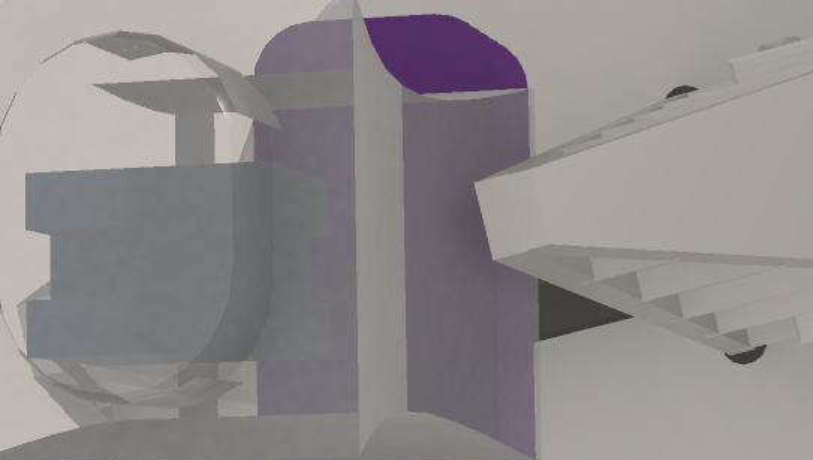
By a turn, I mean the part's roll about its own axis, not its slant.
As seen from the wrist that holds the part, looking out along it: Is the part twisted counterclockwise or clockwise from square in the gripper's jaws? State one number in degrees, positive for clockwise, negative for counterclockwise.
-12
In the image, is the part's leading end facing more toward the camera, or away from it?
Toward
